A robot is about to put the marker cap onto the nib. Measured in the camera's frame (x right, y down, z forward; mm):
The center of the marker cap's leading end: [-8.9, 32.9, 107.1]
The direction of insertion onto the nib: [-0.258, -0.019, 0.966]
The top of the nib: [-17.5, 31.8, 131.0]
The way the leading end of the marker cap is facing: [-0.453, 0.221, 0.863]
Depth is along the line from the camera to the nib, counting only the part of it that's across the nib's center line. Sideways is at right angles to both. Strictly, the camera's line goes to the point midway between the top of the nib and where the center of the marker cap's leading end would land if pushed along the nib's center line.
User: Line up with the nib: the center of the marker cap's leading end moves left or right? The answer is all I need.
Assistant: Left

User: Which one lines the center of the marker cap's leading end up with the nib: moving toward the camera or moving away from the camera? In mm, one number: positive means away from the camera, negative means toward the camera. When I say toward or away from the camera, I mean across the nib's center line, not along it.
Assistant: -2

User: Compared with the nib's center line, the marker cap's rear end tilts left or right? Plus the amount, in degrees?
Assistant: 18° right

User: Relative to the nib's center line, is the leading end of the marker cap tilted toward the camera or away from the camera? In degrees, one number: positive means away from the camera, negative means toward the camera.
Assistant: 7
